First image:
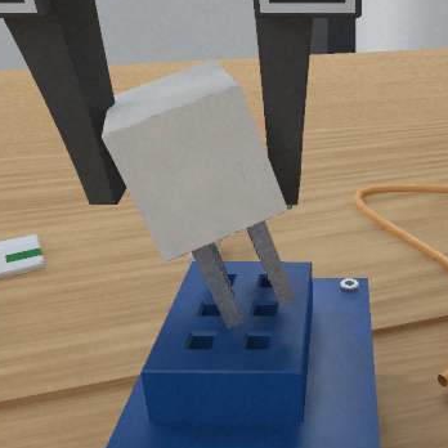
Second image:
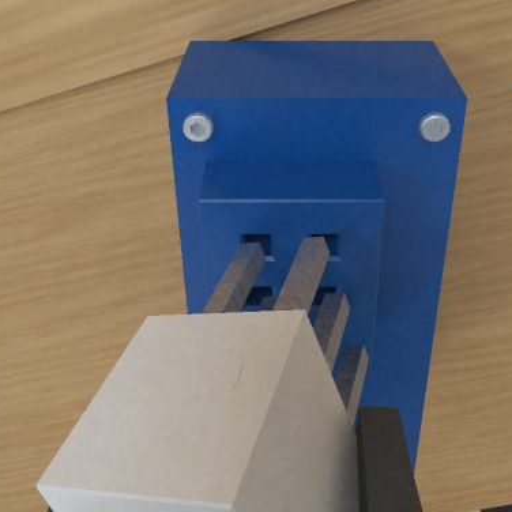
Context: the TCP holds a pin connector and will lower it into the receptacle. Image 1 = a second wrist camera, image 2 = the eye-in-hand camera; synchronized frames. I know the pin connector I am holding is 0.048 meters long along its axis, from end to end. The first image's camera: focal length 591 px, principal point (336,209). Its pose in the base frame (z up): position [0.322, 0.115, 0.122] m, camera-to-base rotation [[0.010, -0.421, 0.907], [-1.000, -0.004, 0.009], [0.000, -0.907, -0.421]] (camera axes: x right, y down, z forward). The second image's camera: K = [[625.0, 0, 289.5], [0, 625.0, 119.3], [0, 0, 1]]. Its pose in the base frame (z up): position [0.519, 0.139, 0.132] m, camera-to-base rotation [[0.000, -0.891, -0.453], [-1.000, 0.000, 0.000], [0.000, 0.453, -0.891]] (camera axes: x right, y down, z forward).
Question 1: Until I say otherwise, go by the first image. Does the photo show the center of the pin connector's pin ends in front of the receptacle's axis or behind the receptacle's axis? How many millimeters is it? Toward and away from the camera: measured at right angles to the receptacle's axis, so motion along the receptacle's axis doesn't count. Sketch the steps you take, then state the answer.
The first image: tip at (250,284), receptacle at (238,308)
The second image: tip at (306,302), receptacle at (291,299)
Let g be the gap along the axis, d the offset away from the first image's camera, and s the offset to the right in the first image
s ≈ 3.2 mm
In the first image it looks 5.2 mm out along the axis: 0.83 g + 0.56 d - 0.01 s = 5.2
In the second image it looks 0.6 mm out along the axis: 0.68 g - 0.72 d - 0.14 s = 0.6
Solving: g = 4.5 mm, d = 2.7 mm
=> 2.7 mm behind

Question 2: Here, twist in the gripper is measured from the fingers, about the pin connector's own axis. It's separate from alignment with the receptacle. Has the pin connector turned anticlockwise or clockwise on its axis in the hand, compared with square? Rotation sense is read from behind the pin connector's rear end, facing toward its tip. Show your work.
Across its tip, its midline runs from (219,297) to (281,270)
Square in the fingers, that would run from (219,291) to (282,276)
So it's rolled about 19° anticlockwise
=> anticlockwise

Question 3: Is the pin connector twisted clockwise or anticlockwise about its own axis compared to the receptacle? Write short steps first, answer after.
Across its tip, its midline runs from (219,297) to (281,270)
Matched to the receptacle, that would run from (219,292) to (282,276)
So it's rolled about 19° anticlockwise
=> anticlockwise

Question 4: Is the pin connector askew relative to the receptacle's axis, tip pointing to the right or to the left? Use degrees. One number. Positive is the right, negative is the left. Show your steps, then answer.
Tip at (250,284)
30 mm back along its center line: (201,170)
If it were straight, that would be at (242,163)
The difference has a component of 41.6 px to the left
At about 4.79 px/mm, that's 41.6 / 4.79 = 8.7 mm
Its rear end leans asin(8.7 / 30) = 17° that way, so its tip points to the right
=> 17

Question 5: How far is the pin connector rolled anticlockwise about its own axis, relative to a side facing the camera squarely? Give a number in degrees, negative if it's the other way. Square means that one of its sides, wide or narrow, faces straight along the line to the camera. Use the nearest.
-1
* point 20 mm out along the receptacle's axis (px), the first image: (232,231)
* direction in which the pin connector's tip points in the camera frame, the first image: [0.29, 0.86, 0.43]
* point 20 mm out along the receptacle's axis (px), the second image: (291,388)
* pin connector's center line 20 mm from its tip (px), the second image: (270,396)
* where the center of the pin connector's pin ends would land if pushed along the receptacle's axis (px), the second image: (305,285)
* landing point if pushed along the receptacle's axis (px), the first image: (251,300)

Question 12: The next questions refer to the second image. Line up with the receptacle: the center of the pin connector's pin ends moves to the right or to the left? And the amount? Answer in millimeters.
2.7 mm left

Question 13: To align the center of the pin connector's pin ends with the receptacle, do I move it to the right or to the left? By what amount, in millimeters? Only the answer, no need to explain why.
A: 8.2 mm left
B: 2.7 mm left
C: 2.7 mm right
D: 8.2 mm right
B
